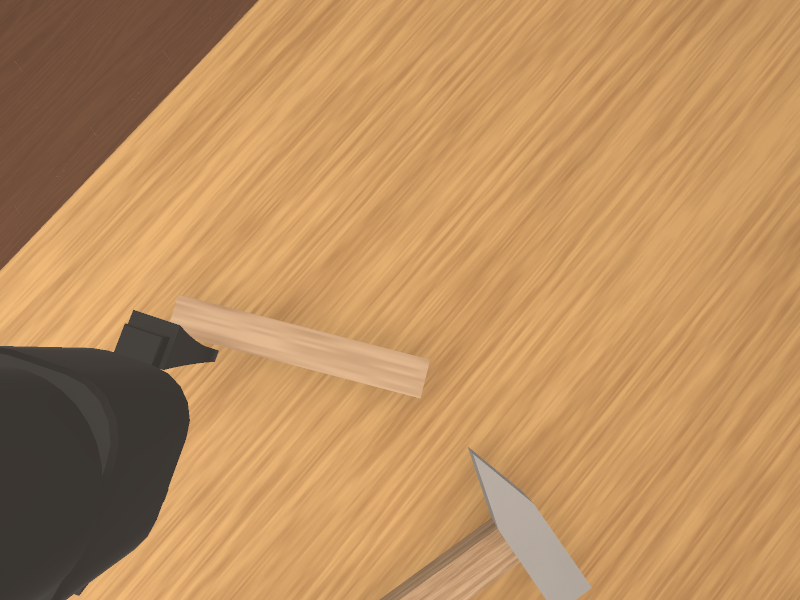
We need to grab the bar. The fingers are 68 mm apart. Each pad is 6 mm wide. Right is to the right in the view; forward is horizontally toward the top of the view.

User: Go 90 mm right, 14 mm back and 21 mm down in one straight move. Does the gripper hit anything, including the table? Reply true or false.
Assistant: true
